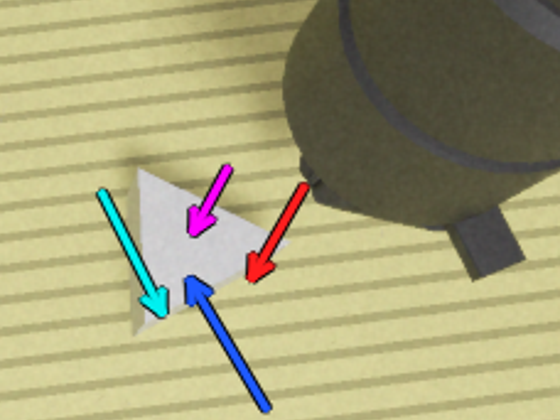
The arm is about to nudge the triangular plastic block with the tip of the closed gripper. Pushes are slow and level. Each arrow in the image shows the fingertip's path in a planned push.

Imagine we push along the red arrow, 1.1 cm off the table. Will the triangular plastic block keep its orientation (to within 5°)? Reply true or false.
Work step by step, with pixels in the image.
The push goes from [304, 186] to [252, 277].
In the image, it goes mostly down.
The center of mass is at [182, 255]. Projected to the push's height, it's at [178, 260].
The push's line passes right of the center of mass.
Pushing down, right of the center of mass, turns it clockwise.
Answer: false
